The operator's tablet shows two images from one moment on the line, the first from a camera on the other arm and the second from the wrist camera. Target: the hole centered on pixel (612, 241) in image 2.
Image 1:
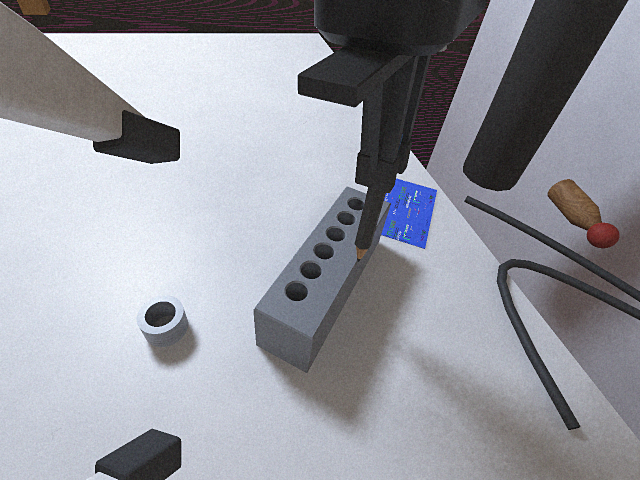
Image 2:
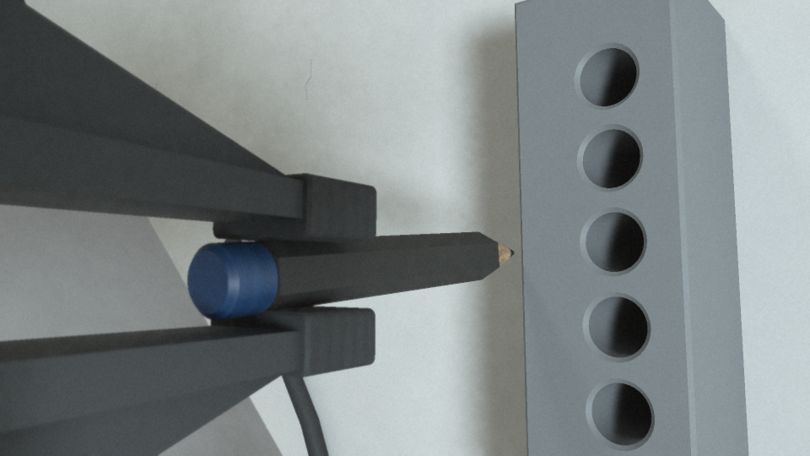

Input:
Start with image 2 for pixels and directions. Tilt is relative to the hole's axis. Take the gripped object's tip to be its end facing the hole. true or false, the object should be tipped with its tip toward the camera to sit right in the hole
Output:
true
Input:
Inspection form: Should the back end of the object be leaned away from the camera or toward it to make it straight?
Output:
The back end should be leaned 2° away from the camera.
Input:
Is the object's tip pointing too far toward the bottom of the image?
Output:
No
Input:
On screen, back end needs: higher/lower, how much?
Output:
Higher, 5°
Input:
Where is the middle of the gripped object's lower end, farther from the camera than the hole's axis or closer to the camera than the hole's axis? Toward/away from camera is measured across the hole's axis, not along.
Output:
Farther
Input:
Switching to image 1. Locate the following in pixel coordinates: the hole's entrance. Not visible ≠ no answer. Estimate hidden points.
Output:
[324, 250]
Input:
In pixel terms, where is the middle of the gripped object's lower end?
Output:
[358, 261]
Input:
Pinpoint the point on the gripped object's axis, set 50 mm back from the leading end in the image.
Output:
[375, 196]
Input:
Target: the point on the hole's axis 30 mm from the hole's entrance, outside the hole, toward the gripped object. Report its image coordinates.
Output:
[329, 217]
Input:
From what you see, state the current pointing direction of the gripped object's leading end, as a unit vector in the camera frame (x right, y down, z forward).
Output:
[-0.11, 0.74, 0.67]
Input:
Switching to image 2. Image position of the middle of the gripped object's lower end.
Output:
[512, 252]
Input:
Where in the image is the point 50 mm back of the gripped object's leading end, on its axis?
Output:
[379, 265]
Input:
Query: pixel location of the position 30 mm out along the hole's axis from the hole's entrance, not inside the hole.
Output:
[550, 233]
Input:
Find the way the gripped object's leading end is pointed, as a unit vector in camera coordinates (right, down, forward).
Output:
[0.58, -0.02, 0.81]
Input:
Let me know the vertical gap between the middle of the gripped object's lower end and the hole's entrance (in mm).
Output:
2.2 mm
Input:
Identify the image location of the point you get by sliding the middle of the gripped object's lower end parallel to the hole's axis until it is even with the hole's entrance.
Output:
[516, 253]
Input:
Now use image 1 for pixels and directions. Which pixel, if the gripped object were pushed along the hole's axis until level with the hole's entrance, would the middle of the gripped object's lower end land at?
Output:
[357, 263]
